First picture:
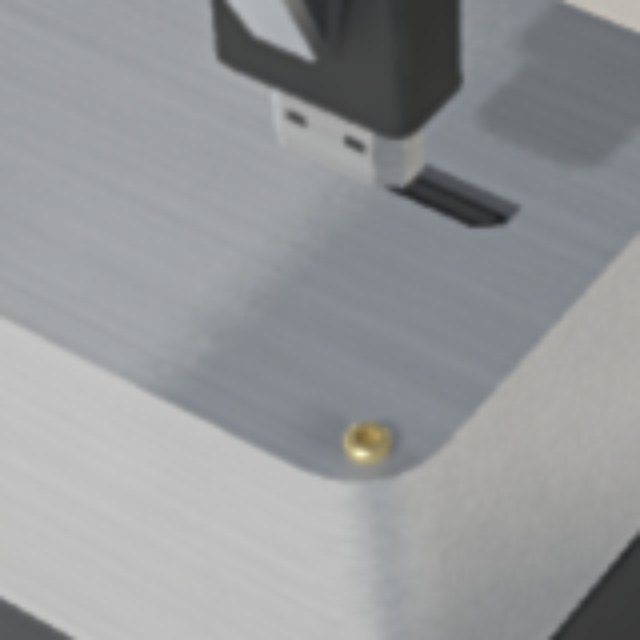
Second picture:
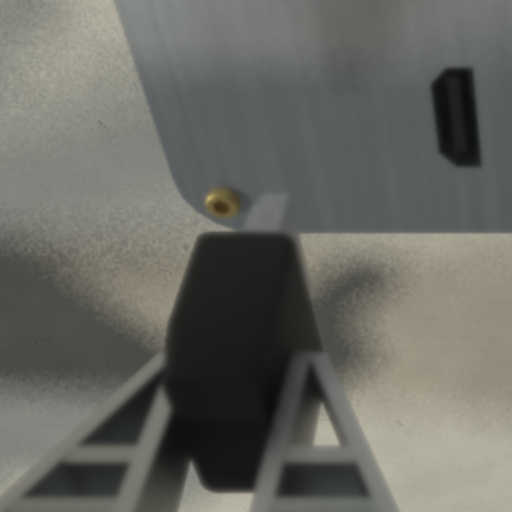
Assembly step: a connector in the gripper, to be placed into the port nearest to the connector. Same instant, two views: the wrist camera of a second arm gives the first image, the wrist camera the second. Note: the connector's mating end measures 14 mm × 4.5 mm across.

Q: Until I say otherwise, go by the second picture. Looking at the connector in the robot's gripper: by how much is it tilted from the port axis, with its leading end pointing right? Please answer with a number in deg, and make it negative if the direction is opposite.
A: 0
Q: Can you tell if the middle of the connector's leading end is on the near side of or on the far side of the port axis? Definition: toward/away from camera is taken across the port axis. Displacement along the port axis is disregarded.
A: far side
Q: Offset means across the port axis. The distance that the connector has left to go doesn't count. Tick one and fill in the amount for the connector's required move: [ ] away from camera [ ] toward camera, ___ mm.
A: Toward camera, 7 mm
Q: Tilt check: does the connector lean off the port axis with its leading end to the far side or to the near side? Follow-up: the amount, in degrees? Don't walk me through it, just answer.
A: 0°
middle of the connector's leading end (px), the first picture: [342, 153]
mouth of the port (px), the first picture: [443, 193]
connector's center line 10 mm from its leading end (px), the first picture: [338, 65]
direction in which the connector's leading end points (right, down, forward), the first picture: [0.03, 0.70, 0.71]
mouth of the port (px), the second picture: [456, 119]
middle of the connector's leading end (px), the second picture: [280, 241]
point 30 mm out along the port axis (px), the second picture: [431, 301]
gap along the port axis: 19 mm
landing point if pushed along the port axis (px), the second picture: [310, 131]
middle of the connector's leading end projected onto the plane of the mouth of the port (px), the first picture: [351, 310]
